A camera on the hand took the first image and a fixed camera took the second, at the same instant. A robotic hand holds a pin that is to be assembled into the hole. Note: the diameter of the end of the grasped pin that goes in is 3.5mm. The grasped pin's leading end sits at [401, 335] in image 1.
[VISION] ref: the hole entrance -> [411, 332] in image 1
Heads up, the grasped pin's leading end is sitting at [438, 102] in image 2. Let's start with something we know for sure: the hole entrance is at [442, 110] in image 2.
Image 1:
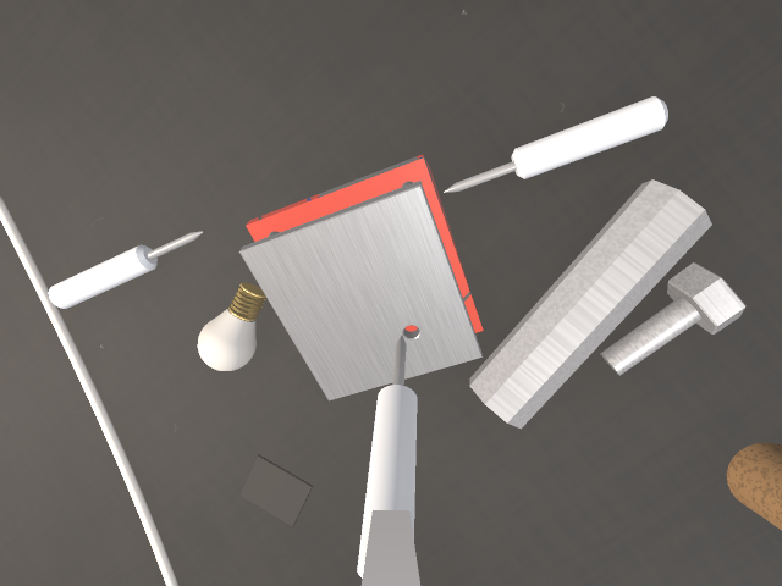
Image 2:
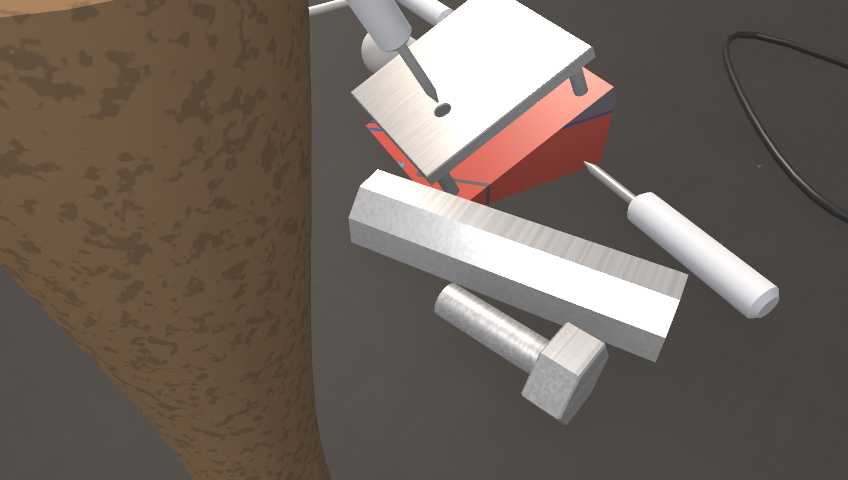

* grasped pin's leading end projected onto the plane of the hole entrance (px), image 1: [401, 333]
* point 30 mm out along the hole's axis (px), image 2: [405, 44]
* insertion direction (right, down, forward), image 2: [0.40, 0.51, 0.76]

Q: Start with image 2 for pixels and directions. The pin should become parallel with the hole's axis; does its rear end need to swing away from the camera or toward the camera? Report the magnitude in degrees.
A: toward, 3°

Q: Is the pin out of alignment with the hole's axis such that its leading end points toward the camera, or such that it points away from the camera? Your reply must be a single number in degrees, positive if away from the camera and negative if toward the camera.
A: -3
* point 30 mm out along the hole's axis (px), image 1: [413, 390]
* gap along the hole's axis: 0.0011 m
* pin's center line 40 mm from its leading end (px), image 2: [377, 11]
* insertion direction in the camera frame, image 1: [0.02, -0.50, 0.87]
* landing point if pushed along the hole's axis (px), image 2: [439, 104]
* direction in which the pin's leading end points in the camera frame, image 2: [0.47, 0.52, 0.71]

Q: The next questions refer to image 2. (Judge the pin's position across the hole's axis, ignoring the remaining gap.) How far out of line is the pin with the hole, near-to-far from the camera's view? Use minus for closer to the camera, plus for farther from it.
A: +3.4 mm

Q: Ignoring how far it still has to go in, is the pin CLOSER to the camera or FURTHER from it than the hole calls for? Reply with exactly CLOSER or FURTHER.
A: FURTHER
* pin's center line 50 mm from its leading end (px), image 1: [393, 457]

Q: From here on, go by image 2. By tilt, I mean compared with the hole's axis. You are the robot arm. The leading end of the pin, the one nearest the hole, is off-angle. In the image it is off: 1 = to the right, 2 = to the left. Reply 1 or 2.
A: 1

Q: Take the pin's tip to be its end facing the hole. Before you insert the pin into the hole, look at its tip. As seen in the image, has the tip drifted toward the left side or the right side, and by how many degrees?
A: The right side, 4 degrees
